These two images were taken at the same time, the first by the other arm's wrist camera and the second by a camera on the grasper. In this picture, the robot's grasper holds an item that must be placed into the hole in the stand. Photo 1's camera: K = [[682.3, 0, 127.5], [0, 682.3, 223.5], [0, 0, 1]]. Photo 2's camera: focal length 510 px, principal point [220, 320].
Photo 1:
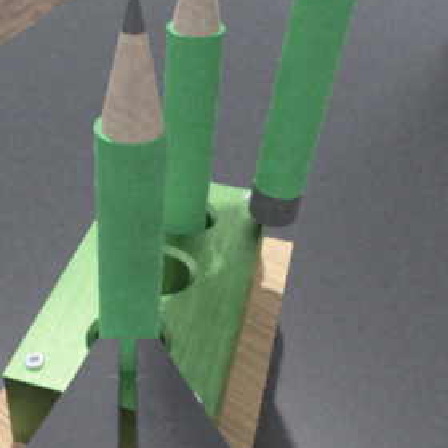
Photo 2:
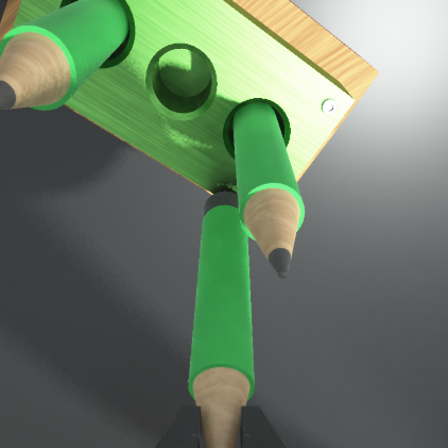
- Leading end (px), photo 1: [271, 214]
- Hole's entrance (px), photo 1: [158, 269]
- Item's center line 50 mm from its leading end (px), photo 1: [310, 55]
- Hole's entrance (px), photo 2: [181, 83]
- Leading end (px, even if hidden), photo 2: [225, 209]
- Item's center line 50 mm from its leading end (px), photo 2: [223, 302]
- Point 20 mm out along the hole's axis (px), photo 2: [176, 100]
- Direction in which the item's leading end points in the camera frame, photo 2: [0.02, -0.65, 0.76]
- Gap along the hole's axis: 2 mm
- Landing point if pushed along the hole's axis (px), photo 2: [225, 207]
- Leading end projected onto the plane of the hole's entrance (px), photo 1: [270, 220]

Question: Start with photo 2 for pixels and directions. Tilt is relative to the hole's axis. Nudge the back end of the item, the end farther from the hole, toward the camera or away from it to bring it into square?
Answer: Toward the camera

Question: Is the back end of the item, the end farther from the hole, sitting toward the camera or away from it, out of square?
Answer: Away from it

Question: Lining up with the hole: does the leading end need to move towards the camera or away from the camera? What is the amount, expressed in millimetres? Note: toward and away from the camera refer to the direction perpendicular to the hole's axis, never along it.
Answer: Towards, 37 mm

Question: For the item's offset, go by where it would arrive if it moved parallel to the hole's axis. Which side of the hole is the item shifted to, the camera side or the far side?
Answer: The far side, 37 mm.
